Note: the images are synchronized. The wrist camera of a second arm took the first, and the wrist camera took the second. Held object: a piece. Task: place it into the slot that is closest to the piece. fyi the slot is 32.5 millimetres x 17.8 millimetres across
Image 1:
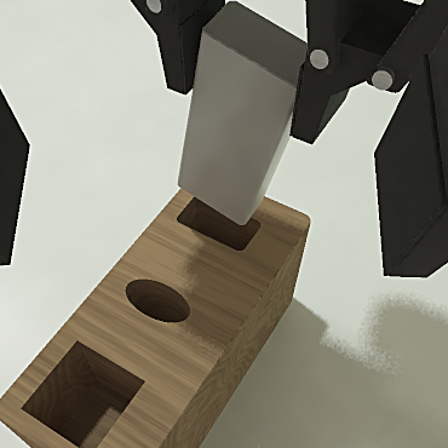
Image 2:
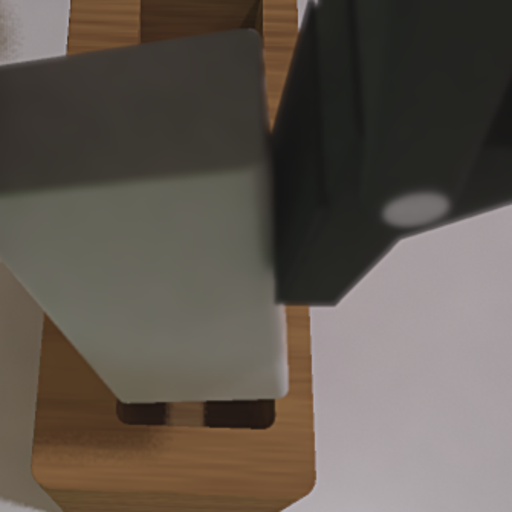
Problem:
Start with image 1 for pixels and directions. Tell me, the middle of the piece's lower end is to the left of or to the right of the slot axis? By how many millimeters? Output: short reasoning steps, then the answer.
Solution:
Tip at [219, 191], slot at [218, 221]
Gap along the axis ≈ 17.5 mm
Pushed straight in, it lands at [219, 221]
Its miss has a component of 1.1 px to the right
Scale that way ≈ 2.41 px/mm
Offset = 1.1 / 2.41 = 0.5 mm
Answer: 0.5 mm right
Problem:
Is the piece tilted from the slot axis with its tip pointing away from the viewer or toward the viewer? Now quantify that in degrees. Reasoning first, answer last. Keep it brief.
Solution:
Tip at [219, 191]
50 mm back along its center line: [249, 92]
If it were straight, that would be at [220, 74]
The difference has a component of 15.1 px toward the viewer
At about 2.16 px/mm, that's 15.1 / 2.16 = 7.0 mm
Its rear end leans asin(7.0 / 50) = 8° that way, so its tip points away from the viewer
Answer: 8° away
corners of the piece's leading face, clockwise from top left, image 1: [197, 157], [264, 198], [243, 227], [174, 184]
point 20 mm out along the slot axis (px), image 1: [218, 187]
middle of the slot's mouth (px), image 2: [196, 385]
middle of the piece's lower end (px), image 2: [200, 359]
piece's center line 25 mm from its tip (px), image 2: [177, 301]
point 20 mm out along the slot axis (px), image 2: [204, 353]
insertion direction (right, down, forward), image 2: [0.02, 0.31, 0.95]
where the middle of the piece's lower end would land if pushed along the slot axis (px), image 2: [194, 386]
